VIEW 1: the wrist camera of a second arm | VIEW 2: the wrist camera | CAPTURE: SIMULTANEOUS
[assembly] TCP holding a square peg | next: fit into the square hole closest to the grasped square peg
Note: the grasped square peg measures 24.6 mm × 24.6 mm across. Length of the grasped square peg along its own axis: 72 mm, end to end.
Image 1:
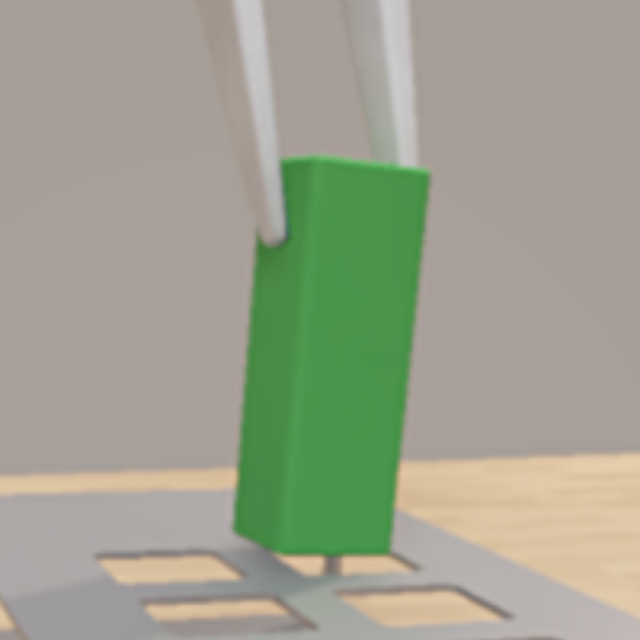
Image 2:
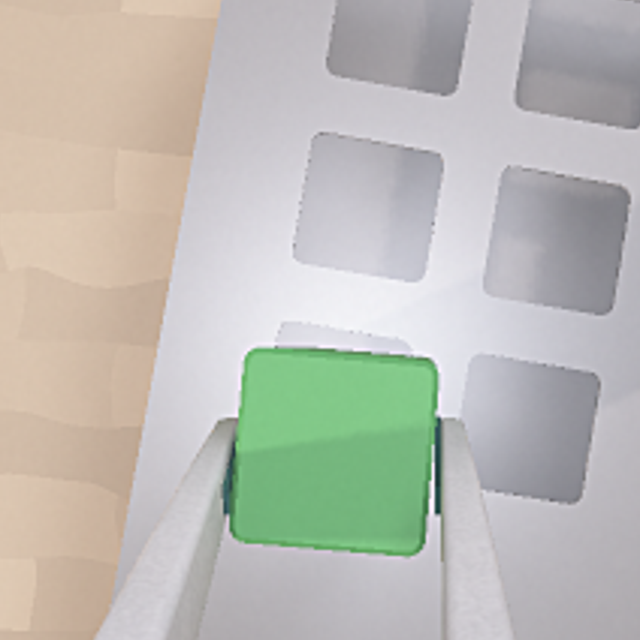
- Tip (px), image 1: [309, 544]
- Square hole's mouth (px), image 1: [342, 558]
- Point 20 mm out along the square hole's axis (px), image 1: [348, 457]
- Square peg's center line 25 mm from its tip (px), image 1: [321, 418]
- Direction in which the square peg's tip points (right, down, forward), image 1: [-0.08, 0.97, 0.22]
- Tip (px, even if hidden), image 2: [364, 419]
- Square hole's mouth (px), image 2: [335, 396]
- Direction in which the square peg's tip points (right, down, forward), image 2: [0.00, 0.03, 1.00]
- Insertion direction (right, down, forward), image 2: [-0.06, 0.04, 1.00]
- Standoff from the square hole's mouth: 2.3 mm
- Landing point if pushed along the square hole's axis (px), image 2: [364, 418]
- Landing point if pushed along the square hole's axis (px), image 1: [309, 555]
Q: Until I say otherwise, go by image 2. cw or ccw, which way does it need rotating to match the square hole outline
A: cw
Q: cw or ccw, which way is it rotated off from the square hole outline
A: ccw
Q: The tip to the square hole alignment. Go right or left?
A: Left
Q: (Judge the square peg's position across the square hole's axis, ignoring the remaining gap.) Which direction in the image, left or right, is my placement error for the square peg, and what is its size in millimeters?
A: Right, 5.4 mm
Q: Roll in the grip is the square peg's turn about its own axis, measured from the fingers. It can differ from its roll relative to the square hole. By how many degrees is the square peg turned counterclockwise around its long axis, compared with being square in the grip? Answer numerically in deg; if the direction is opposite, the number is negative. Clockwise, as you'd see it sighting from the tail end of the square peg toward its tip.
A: -5
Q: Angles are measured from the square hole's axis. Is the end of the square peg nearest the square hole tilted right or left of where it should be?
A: right
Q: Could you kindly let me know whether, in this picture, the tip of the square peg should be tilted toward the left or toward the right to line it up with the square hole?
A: The tip should be tilted toward the left.
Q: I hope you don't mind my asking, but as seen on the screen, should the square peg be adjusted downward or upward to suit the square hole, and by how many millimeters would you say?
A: Upward, 4.0 mm
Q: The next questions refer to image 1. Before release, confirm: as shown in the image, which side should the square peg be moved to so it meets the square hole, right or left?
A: Right
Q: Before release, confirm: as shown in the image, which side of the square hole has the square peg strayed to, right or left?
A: Left
